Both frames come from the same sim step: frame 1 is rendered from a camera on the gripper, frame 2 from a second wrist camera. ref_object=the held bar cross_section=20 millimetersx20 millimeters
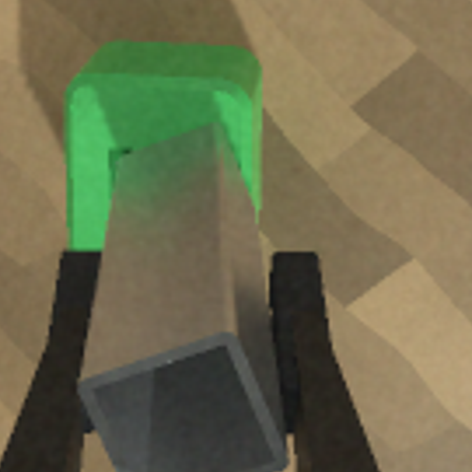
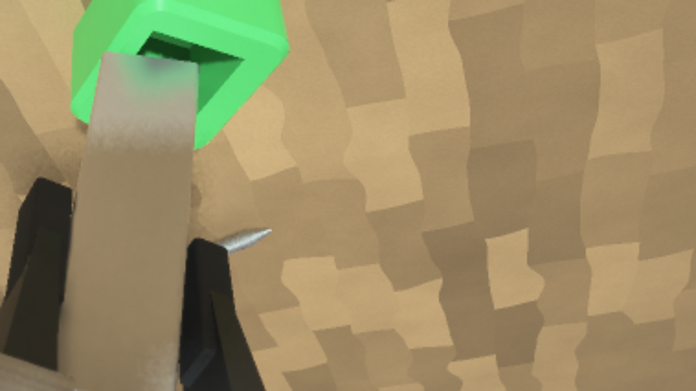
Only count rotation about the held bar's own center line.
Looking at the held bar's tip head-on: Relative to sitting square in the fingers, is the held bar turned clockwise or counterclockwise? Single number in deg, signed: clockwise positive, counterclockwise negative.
22

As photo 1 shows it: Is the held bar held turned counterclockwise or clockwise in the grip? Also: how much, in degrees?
counterclockwise, 22 deg

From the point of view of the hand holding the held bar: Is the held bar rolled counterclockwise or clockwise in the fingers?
counterclockwise
